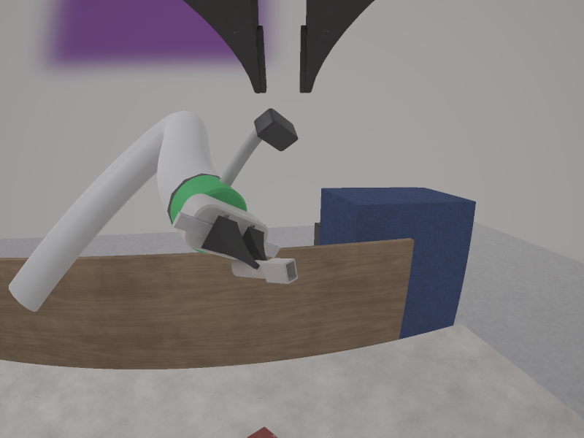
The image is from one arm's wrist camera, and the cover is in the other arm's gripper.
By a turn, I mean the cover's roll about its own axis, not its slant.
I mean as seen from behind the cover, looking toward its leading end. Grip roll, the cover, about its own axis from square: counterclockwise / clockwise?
Clockwise
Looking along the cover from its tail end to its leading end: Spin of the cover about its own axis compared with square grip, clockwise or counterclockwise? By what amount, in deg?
27° clockwise
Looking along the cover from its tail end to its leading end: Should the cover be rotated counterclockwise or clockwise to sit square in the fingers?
Counterclockwise
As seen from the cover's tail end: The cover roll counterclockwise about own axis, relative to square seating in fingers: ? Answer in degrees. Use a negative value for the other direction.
-27
